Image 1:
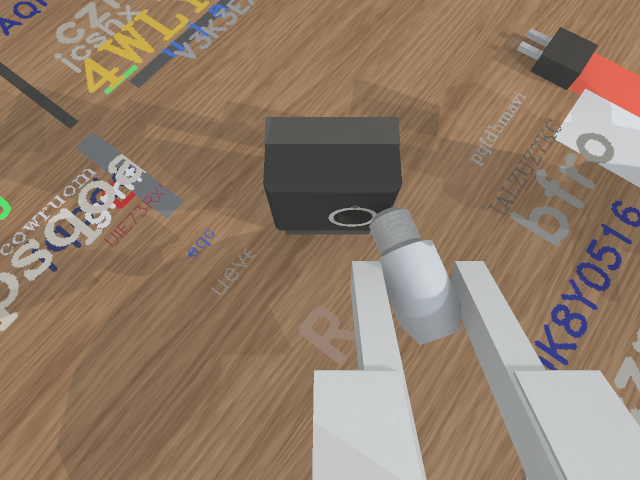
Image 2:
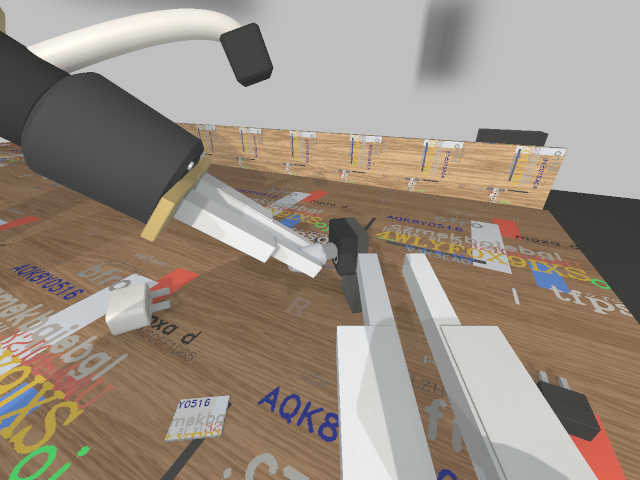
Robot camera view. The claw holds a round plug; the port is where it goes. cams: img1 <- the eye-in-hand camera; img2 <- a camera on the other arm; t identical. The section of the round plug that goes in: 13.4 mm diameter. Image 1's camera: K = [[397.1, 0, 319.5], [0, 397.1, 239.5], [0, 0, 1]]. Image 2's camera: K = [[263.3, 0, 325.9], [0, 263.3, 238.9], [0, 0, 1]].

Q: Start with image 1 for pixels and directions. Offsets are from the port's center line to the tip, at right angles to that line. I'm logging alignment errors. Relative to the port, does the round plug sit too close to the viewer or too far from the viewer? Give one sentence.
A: It sits too close to the viewer.
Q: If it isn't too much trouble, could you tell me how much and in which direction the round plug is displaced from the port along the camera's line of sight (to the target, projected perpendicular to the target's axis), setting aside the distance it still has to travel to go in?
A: 9.2 mm toward the camera
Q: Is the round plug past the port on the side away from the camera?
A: No
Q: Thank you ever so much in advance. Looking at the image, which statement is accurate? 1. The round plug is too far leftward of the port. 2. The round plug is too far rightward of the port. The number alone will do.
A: 2
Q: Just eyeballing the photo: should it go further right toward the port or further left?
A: It should go further left.
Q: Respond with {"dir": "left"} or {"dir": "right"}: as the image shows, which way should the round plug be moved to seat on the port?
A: {"dir": "left"}
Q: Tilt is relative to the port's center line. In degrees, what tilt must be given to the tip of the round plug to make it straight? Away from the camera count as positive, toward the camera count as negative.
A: +3.7°
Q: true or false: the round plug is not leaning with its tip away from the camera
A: true
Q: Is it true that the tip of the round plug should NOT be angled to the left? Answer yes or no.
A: yes
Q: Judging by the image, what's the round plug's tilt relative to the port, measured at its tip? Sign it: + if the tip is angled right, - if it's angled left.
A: -18.9°
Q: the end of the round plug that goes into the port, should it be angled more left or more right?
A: right
